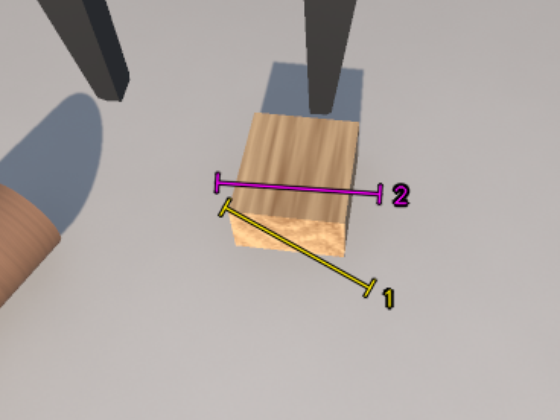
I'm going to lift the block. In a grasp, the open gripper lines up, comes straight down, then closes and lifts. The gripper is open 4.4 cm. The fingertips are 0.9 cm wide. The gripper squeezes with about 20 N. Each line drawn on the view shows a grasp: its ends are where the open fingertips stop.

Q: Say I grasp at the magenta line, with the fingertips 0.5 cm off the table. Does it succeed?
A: Yes
